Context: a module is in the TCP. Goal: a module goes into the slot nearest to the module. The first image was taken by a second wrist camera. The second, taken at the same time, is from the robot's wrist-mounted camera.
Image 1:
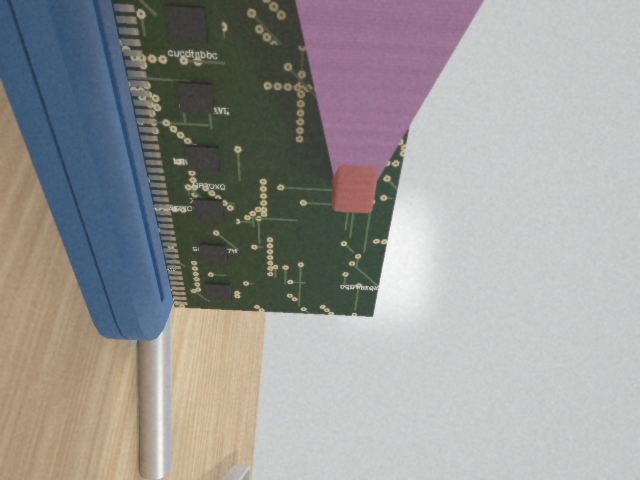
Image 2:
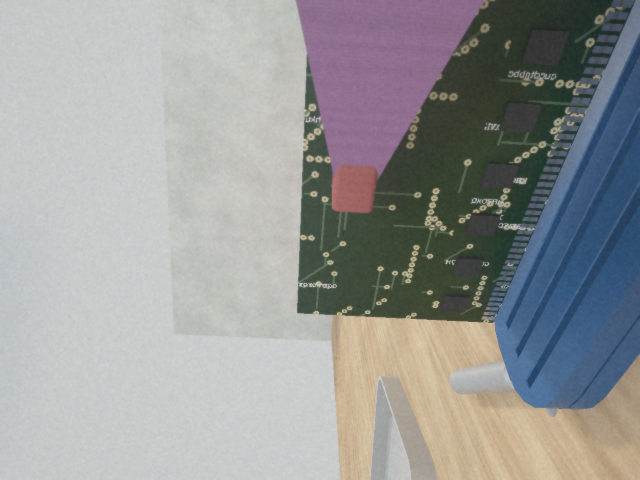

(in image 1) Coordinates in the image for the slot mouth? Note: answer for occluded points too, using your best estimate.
(129, 151)
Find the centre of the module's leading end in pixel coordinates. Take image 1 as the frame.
(144, 156)
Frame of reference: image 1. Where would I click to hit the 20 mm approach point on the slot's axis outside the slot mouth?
(219, 156)
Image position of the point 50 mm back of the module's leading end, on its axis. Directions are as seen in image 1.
(368, 169)
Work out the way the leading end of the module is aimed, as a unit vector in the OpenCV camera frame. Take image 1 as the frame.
[-1.00, -0.05, -0.02]
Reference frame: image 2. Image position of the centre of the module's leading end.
(554, 179)
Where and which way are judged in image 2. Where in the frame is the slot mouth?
(573, 183)
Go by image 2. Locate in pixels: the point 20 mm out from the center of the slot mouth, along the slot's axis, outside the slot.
(485, 179)
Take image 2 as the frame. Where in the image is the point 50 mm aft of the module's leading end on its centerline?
(334, 167)
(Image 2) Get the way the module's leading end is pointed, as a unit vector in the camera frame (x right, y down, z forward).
[1.00, 0.05, 0.02]
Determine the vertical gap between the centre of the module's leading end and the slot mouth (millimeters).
4 mm
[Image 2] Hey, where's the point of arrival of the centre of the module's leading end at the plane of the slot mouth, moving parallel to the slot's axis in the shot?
(570, 180)
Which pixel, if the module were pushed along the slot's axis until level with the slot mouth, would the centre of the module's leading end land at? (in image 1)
(127, 156)
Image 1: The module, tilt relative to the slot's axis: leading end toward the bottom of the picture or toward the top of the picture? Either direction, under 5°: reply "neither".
neither
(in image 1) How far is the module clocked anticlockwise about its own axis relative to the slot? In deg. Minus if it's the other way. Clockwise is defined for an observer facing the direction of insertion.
0
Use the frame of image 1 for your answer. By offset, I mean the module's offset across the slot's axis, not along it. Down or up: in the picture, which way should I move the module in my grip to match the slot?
up
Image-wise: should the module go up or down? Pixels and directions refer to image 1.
Up
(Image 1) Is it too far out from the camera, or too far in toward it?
Too far in toward the camera, 1 mm.
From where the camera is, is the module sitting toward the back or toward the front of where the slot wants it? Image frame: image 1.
front
